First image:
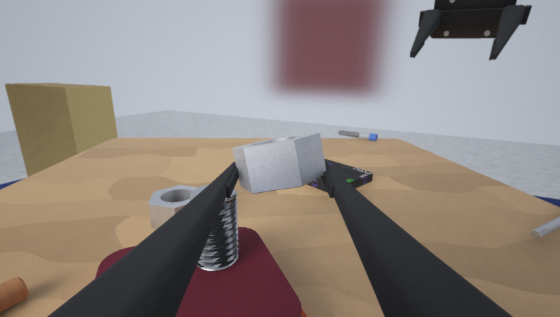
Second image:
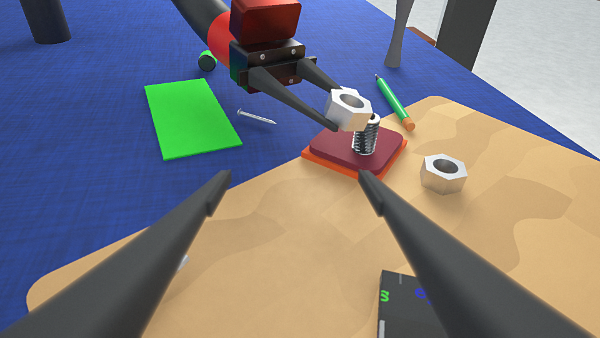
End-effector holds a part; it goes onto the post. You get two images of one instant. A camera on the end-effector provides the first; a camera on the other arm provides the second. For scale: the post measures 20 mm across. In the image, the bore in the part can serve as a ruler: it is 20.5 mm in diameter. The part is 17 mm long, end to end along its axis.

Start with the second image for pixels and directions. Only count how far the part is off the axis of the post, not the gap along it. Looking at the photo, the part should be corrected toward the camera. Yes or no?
No
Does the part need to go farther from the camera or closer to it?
Farther from the camera, by 21 mm.
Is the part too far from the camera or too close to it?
Too close to the camera, by 21 mm.
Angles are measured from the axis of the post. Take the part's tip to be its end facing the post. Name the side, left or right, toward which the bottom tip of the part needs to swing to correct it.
right
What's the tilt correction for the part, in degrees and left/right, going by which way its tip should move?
15° right
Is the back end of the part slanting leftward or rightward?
It slants rightward.
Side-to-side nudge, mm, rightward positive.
20 mm
